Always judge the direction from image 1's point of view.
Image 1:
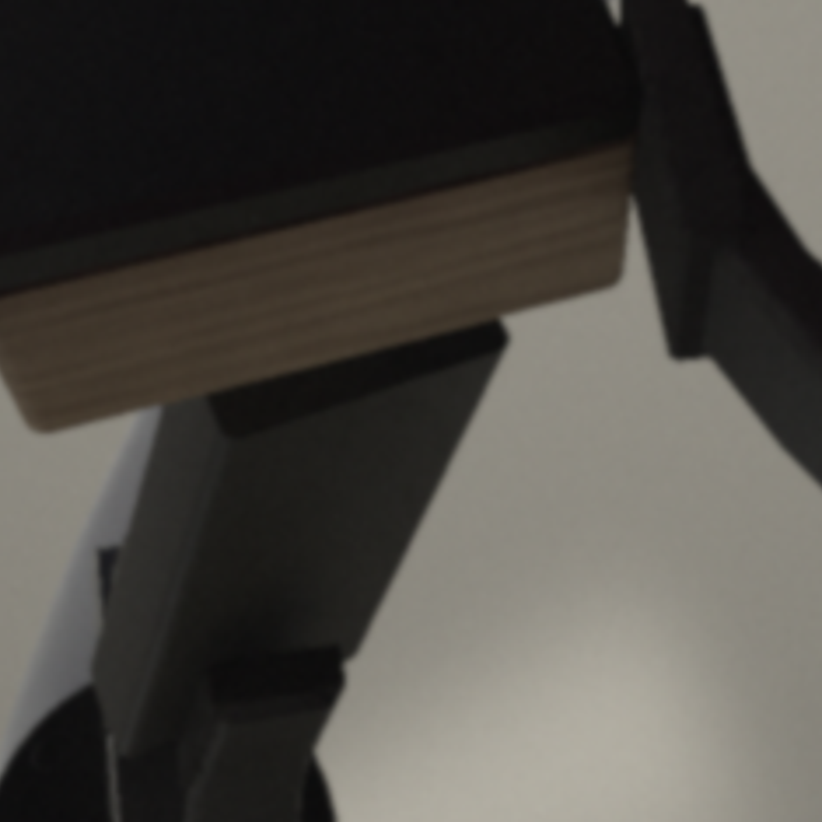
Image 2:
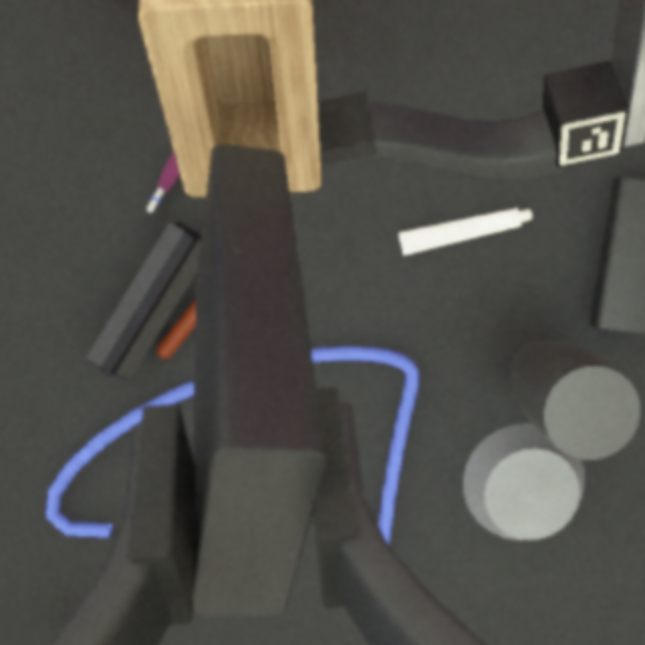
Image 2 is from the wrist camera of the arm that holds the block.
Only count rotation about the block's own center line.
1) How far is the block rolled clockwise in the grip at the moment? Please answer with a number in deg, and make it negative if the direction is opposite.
-14

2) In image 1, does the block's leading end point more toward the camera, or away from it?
toward
